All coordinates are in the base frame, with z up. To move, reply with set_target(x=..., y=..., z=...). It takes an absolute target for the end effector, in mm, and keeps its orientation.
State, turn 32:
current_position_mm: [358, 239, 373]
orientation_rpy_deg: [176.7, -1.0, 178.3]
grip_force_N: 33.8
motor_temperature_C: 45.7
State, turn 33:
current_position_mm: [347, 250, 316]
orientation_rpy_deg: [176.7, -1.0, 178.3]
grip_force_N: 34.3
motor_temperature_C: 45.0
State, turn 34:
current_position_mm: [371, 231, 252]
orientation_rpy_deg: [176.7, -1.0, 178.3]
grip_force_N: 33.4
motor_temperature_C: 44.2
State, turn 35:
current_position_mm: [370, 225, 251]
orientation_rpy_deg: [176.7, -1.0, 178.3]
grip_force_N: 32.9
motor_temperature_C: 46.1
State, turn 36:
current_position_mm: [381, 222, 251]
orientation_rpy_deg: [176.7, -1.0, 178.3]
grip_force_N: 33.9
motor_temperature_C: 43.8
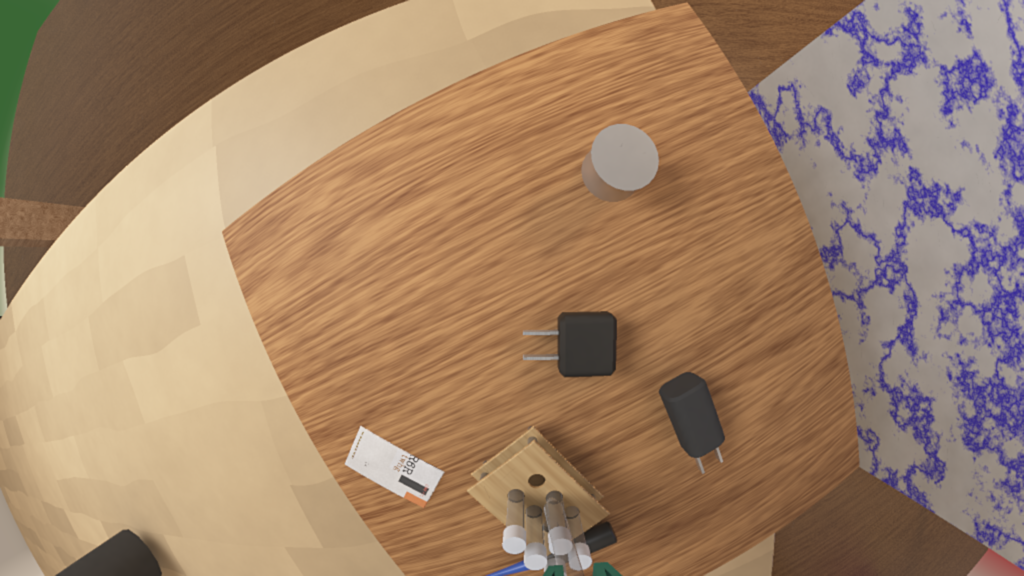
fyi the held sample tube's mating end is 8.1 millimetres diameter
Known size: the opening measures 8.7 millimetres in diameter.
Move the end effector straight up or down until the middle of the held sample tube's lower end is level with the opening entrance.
set_target(x=381, y=222, z=231)
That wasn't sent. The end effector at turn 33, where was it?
[347, 250, 316]
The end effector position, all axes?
[381, 222, 251]
